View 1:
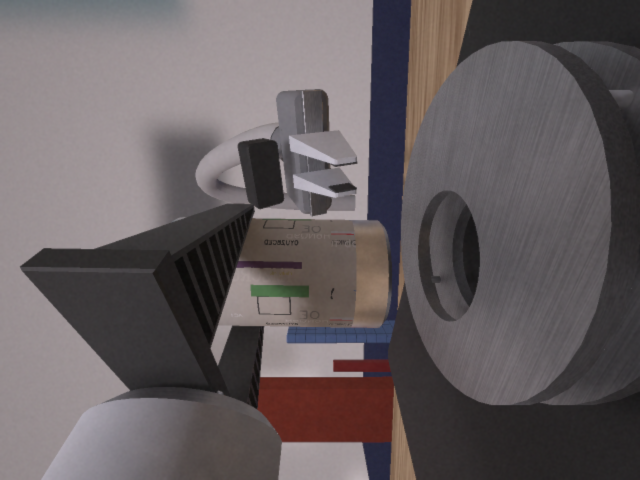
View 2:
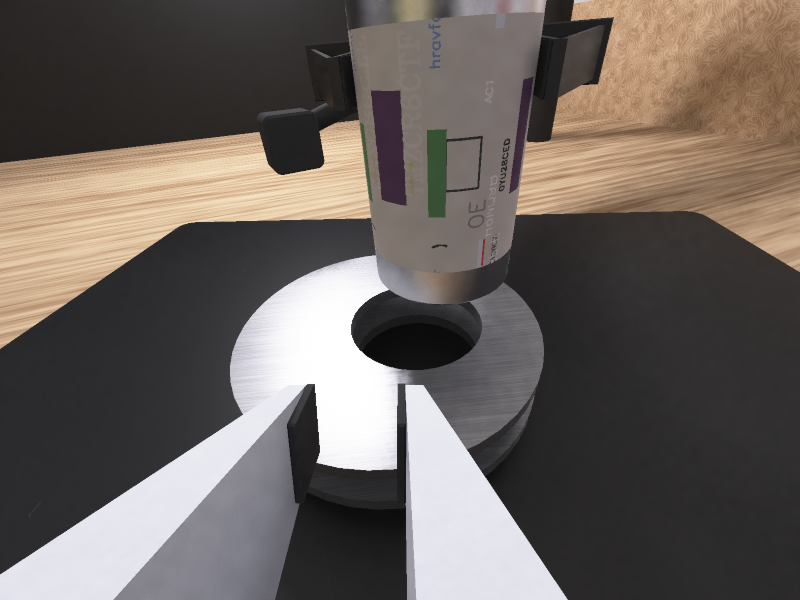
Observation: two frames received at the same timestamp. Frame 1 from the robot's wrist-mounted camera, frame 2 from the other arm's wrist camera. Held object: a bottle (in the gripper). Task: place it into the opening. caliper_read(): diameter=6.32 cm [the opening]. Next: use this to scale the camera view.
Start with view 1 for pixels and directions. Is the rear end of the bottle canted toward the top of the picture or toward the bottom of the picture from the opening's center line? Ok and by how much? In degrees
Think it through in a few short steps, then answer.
Leading end at (379, 272)
50 mm back along its center line: (283, 271)
If it were straight, that would be at (282, 272)
The difference has a component of 1.6 px toward the top of the picture
At about 1.94 px/mm, that's 1.6 / 1.94 = 0.8 mm
Its rear end leans asin(0.8 / 50) = 1° that way, so its leading end points toward the bottom of the picture
=> 1° up
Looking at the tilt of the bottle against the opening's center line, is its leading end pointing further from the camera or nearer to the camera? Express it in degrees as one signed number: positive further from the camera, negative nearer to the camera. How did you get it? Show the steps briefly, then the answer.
If it were straight, the bottle would be seen about 77° from end-on
It's seen about 78° from end-on
Its rear end leans 78 - 77 = 1° further from the camera, so its leading end points nearer to the camera
=> -1
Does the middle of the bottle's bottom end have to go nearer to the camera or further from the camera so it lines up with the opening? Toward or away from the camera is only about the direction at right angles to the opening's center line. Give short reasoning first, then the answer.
View 1: leading end at (379, 272), opening at (441, 255)
View 2: leading end at (441, 269), opening at (415, 321)
Let g be the gap along the axis, d the offset away from view 1's camera, and s the offset downward in view 1
s ≈ 9.1 mm
In view 1 it looks 29.8 mm out along the axis: 0.91 g + 0.42 d - 0.01 s = 29.8
In view 2 it looks 21.9 mm out along the axis: 0.77 g - 0.52 d + 0.37 s = 21.9
Solving: g = 29.3 mm, d = 7.7 mm
=> Nearer
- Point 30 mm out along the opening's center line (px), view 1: (381, 255)
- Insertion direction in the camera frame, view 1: [1.00, 0.00, 0.01]
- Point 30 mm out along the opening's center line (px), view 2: (413, 267)
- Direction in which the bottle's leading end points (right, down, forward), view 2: [0.07, 0.80, 0.59]
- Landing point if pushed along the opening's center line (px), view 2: (440, 322)
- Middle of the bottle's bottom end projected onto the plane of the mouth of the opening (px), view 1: (435, 272)
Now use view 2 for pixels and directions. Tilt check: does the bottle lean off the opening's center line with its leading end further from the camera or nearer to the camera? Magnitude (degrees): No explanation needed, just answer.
1° further
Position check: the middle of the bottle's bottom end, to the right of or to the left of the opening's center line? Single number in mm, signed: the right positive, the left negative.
+12.0
